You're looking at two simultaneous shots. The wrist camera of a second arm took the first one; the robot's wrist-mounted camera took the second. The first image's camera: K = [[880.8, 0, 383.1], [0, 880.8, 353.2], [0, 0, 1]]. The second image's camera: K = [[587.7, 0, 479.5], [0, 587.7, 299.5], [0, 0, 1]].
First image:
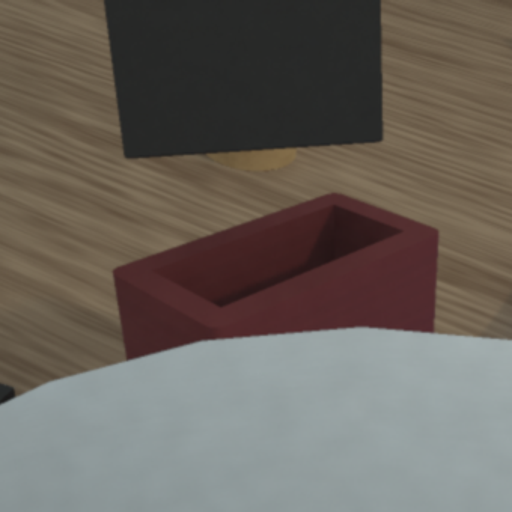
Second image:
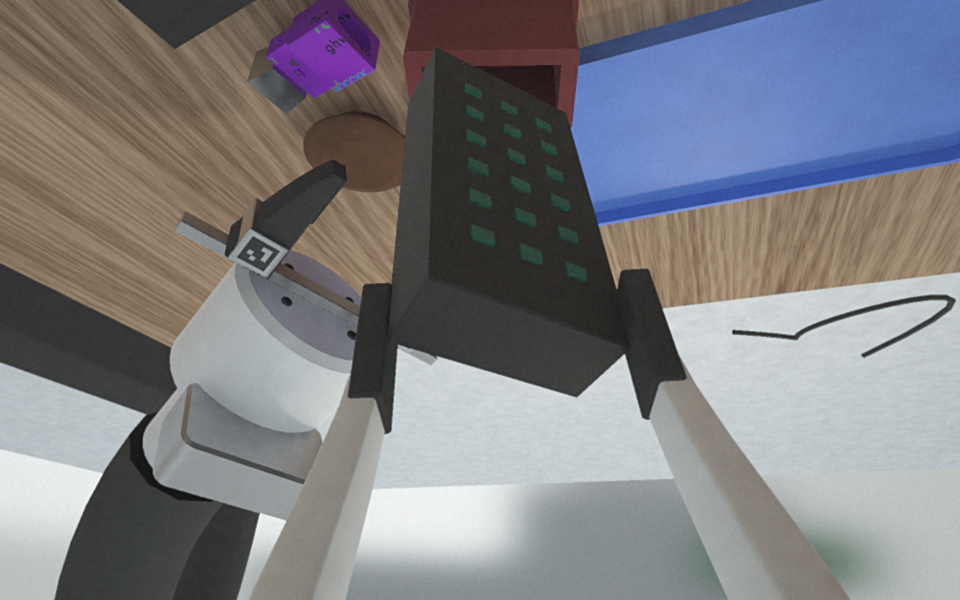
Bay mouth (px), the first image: (284, 249)
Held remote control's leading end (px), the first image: (250, 141)
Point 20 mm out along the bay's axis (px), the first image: (279, 144)
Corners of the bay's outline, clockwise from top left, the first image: (151, 270), (334, 204), (404, 231), (220, 307)
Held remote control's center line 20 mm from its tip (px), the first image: (241, 23)
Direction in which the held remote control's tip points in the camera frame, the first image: [0.02, 0.92, 0.39]
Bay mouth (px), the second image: (491, 93)
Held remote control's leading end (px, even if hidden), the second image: (488, 107)
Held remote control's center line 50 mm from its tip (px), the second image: (498, 208)
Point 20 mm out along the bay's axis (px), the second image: (489, 130)
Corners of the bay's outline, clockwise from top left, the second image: (421, 66), (561, 64), (557, 118), (427, 119)
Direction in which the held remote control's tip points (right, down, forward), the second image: [-0.04, -0.72, 0.70]
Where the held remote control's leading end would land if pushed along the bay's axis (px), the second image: (489, 72)
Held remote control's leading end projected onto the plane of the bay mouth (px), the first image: (256, 239)

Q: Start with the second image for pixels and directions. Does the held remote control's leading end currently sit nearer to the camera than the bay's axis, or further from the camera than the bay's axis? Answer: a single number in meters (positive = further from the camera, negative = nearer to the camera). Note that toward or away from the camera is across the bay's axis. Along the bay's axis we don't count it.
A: -0.0074

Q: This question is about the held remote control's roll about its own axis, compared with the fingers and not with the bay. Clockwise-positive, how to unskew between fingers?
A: -30°

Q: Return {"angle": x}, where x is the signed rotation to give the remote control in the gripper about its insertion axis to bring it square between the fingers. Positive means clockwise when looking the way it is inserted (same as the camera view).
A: {"angle": -30}

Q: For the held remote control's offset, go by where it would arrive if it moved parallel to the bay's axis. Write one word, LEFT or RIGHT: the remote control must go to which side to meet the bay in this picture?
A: RIGHT

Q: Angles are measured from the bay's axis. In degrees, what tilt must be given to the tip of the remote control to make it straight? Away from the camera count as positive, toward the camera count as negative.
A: -7°

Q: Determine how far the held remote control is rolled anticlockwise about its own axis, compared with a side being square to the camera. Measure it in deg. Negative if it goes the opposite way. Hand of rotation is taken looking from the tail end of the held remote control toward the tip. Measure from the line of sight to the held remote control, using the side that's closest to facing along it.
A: -34

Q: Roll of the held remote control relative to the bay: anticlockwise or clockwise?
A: Clockwise

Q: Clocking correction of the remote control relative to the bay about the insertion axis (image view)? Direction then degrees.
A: CCW 30 deg
